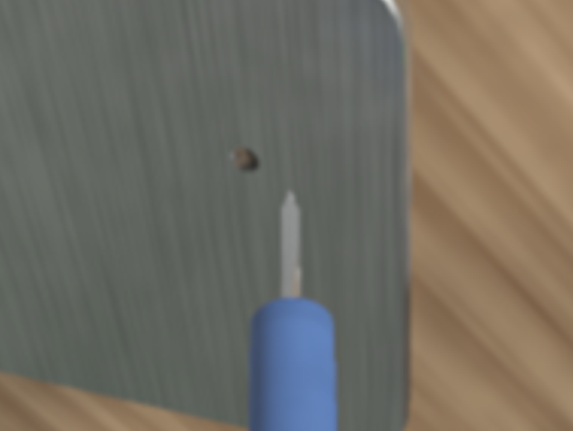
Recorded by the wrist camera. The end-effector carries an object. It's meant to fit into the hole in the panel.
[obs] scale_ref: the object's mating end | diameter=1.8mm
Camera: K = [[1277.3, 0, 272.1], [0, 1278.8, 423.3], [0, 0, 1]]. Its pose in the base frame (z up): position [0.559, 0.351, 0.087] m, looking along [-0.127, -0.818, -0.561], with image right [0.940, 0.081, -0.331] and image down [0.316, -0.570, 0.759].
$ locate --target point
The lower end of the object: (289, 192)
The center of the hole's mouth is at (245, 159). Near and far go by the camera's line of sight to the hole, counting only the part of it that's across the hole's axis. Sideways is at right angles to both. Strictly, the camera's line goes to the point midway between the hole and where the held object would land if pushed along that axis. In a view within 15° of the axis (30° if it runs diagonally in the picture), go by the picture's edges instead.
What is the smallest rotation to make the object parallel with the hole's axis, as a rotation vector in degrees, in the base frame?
[2, -19, 0]

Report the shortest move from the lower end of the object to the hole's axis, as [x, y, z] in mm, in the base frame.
[-7.3, -3.9, 0.0]

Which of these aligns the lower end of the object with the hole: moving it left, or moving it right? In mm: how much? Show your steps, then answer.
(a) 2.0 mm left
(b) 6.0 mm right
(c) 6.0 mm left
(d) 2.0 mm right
Tip at (289, 192), hole at (245, 159)
Gap along the axis ≈ 6.6 mm
Pushed straight in, it lands at (309, 153)
Its miss has a component of 53.8 px right
Scale that way ≈ 8.98 px/mm
Offset = 53.8 / 8.98 = 6.0 mm
Answer: c

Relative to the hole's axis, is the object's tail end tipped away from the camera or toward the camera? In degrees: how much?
Toward, 7°

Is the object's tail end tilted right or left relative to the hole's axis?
Right

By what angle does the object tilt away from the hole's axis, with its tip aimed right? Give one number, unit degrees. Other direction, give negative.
-18

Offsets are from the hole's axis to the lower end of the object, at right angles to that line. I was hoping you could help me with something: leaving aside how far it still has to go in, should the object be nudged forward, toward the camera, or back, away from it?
back

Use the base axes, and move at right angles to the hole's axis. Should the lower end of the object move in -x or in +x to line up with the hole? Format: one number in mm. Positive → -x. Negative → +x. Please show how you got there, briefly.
Move right ≈ -6.0 mm, along [0.96, -0.26, 0.00]
Move away from the camera ≈ 5.6 mm, along [-0.26, -0.96, 0.00]
x: -6.0 × 0.96 + 5.6 × -0.26 = -7.2 mm
Answer: 7.2
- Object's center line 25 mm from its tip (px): (291, 374)
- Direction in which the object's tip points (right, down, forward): [0.00, -0.80, 0.60]
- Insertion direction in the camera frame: [0.33, -0.76, 0.56]
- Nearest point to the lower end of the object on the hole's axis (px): (224, 198)
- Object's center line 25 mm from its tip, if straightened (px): (205, 363)
